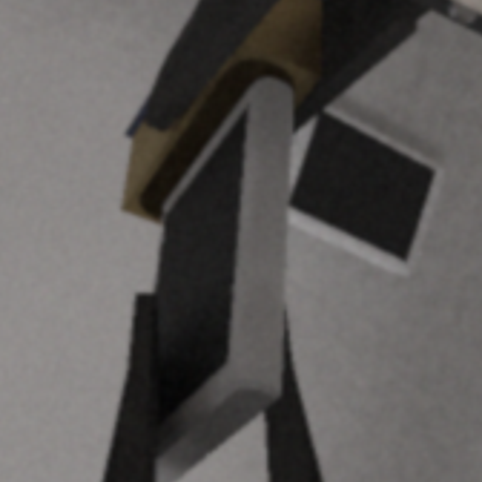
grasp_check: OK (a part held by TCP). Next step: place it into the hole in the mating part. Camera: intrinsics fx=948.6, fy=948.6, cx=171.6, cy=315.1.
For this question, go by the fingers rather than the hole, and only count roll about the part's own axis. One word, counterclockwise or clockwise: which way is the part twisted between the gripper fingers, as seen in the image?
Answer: clockwise
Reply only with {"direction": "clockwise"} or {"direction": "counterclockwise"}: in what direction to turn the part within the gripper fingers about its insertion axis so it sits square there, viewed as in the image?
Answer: {"direction": "counterclockwise"}
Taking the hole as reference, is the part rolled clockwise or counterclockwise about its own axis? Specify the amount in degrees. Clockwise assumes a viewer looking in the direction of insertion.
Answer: 0 degrees
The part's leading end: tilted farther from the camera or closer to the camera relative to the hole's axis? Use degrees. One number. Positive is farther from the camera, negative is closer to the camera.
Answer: 0
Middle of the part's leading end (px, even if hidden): x=224, y=152
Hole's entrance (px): x=211, y=149
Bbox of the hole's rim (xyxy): [140, 59, 295, 223]
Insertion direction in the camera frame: [0.10, -0.82, 0.56]
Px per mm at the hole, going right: 5.1
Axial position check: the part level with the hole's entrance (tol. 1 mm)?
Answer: Yes
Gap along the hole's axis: 0.2 mm
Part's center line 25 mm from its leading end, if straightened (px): x=215, y=251
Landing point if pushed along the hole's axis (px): x=224, y=151
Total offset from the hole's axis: 2.6 mm
